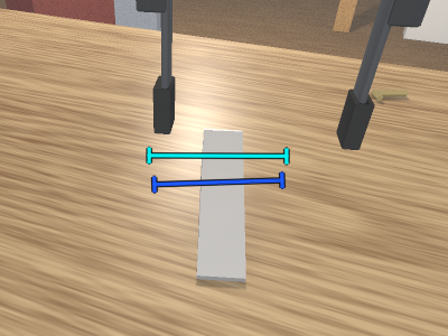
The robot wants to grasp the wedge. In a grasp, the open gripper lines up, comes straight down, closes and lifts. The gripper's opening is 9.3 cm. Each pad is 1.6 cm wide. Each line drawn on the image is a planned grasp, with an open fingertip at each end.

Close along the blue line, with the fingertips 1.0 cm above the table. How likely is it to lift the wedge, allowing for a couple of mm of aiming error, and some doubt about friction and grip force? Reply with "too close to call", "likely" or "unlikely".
likely
